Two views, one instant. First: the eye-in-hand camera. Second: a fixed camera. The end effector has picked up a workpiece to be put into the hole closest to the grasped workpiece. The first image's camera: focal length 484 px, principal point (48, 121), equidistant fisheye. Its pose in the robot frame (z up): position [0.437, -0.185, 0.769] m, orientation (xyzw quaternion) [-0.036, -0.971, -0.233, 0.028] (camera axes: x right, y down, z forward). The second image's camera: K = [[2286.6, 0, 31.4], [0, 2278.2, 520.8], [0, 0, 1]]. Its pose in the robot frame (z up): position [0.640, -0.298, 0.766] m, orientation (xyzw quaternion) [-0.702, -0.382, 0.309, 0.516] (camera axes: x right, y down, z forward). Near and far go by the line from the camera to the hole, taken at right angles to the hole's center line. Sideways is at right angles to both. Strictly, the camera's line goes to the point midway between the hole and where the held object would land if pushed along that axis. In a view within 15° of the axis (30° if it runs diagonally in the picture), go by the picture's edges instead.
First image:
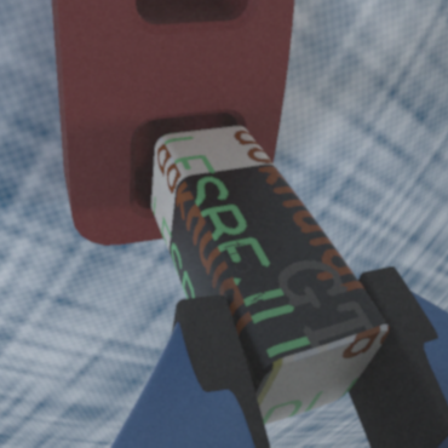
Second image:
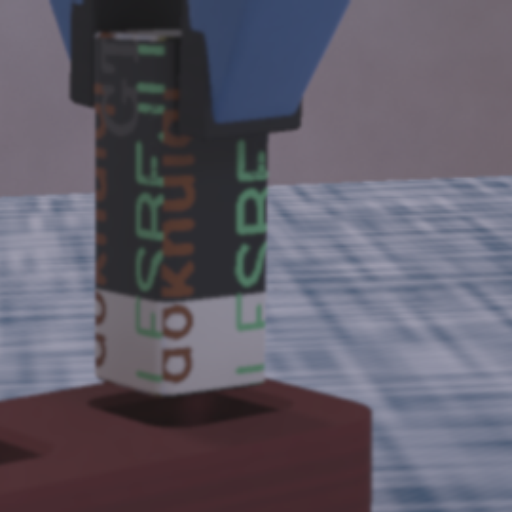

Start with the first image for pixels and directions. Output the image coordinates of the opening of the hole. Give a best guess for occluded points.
(188, 166)
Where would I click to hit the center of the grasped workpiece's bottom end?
(198, 170)
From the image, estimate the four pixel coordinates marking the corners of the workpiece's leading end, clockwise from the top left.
(157, 136), (246, 126), (233, 199), (152, 211)
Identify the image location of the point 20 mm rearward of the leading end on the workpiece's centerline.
(243, 251)
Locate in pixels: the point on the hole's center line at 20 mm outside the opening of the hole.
(229, 240)
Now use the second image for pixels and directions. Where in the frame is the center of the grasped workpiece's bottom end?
(178, 380)
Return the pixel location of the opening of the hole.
(189, 403)
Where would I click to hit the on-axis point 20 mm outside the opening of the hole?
(186, 244)
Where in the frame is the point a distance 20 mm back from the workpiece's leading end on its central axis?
(180, 221)
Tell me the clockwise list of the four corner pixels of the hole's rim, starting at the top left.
(85, 401), (205, 380), (295, 404), (172, 428)
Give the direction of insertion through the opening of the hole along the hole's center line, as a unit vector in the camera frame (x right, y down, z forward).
[0.04, 0.96, 0.28]
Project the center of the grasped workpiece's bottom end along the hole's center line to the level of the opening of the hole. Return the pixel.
(179, 403)
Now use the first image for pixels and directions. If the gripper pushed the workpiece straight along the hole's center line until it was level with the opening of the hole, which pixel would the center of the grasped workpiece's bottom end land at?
(193, 161)
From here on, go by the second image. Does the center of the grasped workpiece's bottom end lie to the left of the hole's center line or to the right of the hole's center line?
left
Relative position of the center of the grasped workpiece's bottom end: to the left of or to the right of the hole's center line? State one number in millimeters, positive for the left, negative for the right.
1.3
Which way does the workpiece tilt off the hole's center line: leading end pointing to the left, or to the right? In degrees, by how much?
2° left
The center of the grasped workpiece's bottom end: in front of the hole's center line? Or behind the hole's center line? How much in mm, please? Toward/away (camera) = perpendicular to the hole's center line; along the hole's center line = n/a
0.2 mm behind
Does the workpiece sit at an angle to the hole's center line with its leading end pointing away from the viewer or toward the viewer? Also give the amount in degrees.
2° toward
